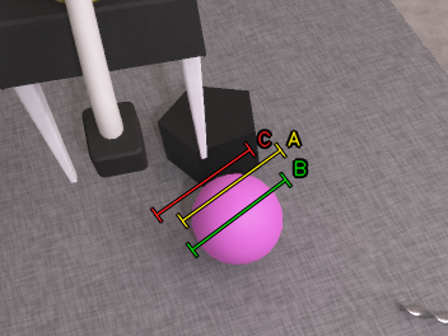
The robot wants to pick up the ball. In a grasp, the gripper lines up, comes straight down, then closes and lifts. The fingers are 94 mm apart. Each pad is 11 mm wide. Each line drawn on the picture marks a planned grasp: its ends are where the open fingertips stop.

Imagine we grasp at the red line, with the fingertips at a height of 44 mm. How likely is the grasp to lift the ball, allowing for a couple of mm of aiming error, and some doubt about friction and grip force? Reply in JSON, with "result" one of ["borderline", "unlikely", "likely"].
{"result": "unlikely"}
